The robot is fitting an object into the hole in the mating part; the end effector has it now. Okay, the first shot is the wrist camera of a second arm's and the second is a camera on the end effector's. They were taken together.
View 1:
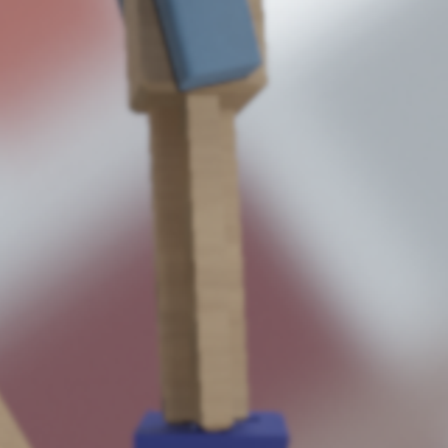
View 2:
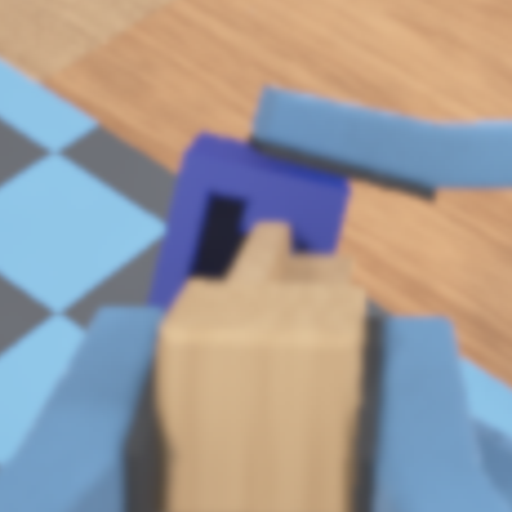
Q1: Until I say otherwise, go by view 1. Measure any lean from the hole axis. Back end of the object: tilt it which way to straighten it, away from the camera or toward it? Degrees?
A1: Toward the camera, 3.1°

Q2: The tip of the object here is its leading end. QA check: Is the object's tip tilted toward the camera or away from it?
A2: The tip is tilted 3.1° toward the camera.

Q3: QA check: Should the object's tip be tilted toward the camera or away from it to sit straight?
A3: The tip should be tilted 3.1° away from the camera.

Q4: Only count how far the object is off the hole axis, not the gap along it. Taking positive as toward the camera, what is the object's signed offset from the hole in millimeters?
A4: +7.8 mm

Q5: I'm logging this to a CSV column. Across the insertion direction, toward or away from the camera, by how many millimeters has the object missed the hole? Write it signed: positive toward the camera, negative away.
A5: 7.8

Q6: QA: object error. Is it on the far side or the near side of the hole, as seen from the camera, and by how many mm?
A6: Near side, 7.8 mm

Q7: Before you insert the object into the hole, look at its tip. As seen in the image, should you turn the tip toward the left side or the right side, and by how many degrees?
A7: The left side, 3.3 degrees

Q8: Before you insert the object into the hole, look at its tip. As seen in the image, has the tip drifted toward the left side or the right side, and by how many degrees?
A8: The right side, 3.3 degrees

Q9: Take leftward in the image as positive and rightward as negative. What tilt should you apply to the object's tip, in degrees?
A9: 3.3°
